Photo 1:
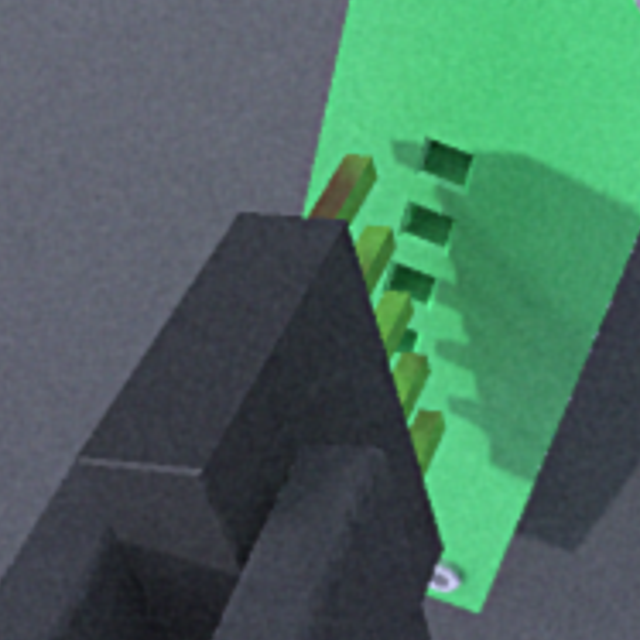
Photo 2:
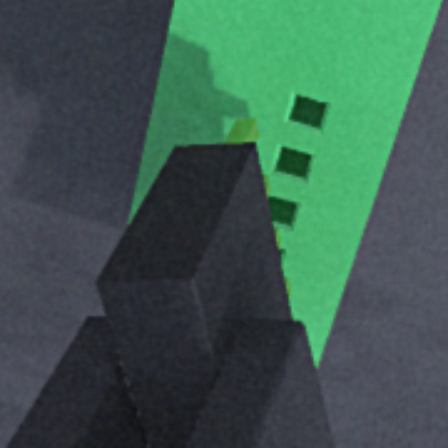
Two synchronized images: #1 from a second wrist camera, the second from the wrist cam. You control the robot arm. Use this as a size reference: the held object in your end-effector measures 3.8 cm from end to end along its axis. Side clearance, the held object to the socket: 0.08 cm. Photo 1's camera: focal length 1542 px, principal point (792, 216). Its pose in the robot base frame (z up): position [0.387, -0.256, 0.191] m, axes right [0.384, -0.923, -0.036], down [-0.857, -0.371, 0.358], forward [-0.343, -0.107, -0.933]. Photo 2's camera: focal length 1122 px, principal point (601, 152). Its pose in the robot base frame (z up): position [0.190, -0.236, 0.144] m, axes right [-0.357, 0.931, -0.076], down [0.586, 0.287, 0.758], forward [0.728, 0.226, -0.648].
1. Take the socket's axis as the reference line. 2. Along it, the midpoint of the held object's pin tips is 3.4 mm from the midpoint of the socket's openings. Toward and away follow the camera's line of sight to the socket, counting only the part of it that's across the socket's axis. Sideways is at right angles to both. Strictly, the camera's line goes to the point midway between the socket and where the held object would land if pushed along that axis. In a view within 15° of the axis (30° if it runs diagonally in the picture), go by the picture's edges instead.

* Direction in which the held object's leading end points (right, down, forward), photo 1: [0.16, -0.64, 0.75]
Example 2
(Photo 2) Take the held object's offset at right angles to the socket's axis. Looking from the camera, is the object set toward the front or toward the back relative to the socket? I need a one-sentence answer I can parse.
It is set toward the back.
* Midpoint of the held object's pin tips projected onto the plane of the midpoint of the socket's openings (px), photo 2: (276, 220)
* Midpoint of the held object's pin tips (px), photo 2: (270, 235)
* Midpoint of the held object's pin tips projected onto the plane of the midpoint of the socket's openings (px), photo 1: (412, 277)
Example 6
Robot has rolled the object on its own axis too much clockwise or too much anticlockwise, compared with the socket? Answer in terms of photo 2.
anticlockwise
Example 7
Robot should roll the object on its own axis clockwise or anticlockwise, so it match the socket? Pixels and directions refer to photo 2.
clockwise
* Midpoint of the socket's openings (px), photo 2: (278, 212)
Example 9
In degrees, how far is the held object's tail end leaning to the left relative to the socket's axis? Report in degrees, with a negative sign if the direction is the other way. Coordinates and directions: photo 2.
1
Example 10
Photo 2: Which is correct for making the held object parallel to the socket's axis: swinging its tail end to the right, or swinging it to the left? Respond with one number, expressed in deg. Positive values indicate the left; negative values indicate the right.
-1
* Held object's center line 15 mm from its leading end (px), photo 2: (243, 306)
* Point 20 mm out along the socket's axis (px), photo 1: (328, 440)
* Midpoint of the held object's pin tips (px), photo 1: (399, 301)
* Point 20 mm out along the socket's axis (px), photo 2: (243, 310)
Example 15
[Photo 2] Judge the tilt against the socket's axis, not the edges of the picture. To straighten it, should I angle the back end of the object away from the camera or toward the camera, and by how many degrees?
Away from the camera, 2 degrees
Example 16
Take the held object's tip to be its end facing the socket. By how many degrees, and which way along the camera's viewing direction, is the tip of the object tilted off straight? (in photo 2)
2° away from the camera
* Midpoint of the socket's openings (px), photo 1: (410, 286)
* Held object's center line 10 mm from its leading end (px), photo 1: (360, 379)
